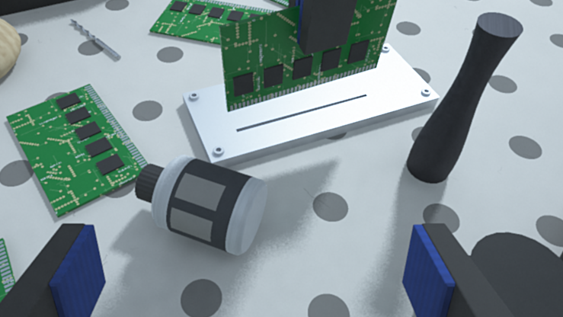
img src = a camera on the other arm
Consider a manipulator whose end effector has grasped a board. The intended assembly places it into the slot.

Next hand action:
Tilt the board's back end 6° to the far side, pivoting on its bottom. Shift the board 1.6 mm right and 12.4 mm to the far side. Then slide it straight in.
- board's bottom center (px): (304, 88)
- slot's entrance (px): (304, 112)
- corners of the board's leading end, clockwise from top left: (230, 109), (371, 67), (373, 69), (231, 111)
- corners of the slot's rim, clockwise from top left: (237, 128), (364, 94), (366, 96), (239, 131)
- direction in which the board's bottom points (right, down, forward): [0.00, 0.55, 0.83]
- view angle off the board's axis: 44°
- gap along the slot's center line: 27.0 mm
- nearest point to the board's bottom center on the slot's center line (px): (309, 72)
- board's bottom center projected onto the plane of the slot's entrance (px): (299, 127)
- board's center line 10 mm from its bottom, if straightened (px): (306, 72)
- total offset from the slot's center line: 12.5 mm
